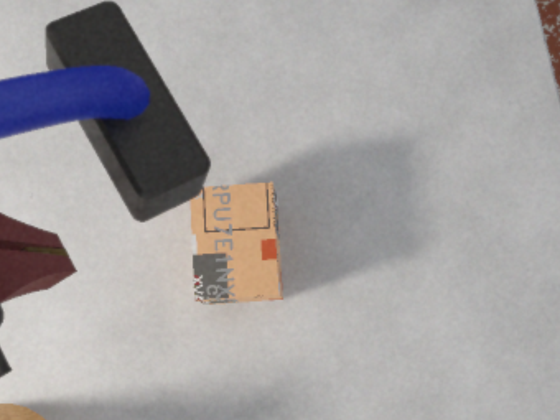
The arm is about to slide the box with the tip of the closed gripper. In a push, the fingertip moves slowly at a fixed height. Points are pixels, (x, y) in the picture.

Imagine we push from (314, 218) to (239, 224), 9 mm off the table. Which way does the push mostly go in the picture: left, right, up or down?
left

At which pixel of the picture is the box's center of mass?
(237, 245)

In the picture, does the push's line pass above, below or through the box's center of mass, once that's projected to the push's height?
Above it

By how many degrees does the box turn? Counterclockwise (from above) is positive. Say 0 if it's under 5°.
35
